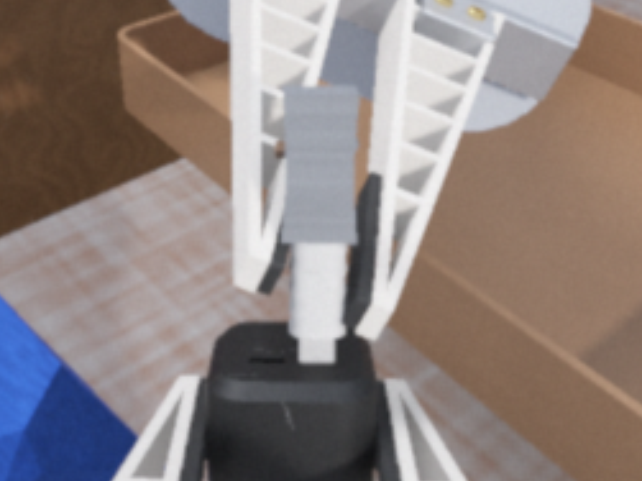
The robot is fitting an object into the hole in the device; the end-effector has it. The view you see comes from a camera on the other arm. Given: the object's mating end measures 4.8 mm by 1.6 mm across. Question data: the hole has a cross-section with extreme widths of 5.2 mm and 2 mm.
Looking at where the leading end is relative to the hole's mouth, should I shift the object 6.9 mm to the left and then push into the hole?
Yes. It's already straight, so go ahead.
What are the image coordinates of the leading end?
(316, 359)
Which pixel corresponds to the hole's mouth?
(266, 359)
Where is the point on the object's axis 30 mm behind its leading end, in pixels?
(319, 150)
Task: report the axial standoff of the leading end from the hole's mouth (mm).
0.1 mm
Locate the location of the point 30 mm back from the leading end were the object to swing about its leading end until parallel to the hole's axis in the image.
(319, 150)
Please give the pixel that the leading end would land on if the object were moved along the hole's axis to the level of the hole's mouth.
(316, 360)
